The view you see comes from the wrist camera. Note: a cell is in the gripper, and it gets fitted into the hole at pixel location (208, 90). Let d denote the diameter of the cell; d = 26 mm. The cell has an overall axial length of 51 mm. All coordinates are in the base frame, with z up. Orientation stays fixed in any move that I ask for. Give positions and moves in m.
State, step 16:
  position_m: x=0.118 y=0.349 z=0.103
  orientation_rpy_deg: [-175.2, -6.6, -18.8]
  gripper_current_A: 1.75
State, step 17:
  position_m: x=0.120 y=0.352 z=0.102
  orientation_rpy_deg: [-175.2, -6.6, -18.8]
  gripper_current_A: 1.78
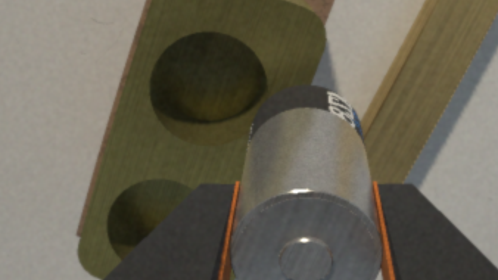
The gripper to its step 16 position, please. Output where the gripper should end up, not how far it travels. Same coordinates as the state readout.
x=0.118 y=0.349 z=0.103
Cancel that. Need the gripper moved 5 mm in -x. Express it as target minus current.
x=-0.005 y=0.000 z=0.000
